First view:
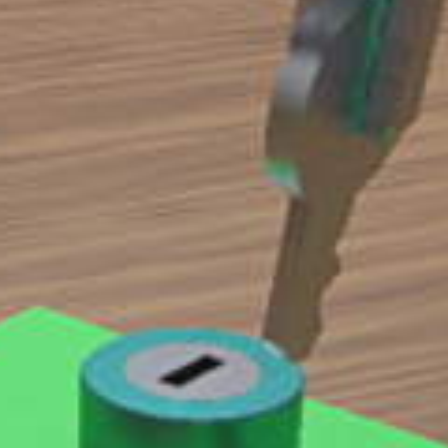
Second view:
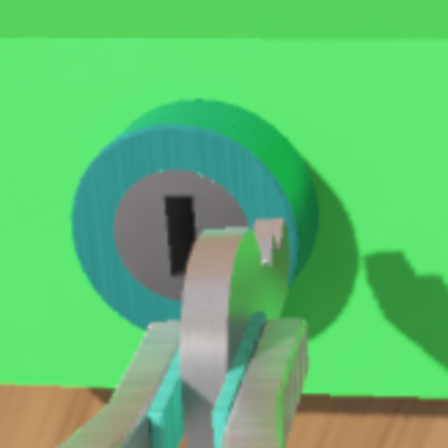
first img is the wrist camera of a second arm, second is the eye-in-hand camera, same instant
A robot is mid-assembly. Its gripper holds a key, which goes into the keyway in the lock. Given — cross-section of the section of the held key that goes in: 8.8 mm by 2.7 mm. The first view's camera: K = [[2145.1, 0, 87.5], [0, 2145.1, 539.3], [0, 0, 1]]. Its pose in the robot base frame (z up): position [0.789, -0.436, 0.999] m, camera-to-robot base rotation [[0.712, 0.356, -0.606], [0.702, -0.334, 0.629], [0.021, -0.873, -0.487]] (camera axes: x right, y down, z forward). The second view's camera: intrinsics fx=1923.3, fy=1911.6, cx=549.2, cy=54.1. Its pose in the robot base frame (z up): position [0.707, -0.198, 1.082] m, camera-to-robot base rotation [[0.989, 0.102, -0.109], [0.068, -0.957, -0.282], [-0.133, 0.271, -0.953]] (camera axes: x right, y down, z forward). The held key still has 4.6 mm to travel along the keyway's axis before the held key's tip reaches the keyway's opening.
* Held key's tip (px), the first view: x=289, y=357
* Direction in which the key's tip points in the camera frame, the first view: [-0.14, 0.83, 0.54]
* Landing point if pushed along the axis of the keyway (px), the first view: x=286, y=397
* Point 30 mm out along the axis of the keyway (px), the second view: x=76, y=356
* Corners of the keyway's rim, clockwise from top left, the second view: x=163, y=194, x=193, y=195, x=200, y=277, x=171, y=276

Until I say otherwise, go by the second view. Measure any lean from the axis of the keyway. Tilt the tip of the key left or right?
Right

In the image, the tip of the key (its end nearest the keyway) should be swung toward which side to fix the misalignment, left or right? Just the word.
right
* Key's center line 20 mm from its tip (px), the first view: x=327, y=182
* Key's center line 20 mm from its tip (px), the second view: x=245, y=316
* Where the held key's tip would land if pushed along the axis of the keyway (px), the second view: x=287, y=225
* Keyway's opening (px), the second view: x=182, y=236

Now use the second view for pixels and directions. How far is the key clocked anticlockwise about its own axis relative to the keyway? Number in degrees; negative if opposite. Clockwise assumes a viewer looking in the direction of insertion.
0

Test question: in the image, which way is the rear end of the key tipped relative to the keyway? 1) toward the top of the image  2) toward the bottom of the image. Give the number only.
1
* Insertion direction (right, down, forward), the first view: [-0.02, 0.87, 0.49]
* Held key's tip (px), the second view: x=275, y=241
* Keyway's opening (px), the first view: x=192, y=371

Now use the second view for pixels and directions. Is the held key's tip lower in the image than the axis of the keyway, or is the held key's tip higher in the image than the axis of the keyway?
Higher
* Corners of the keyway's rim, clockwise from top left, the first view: x=155, y=380, x=205, y=354, x=228, y=362, x=178, y=389
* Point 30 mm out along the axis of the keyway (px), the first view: x=205, y=103
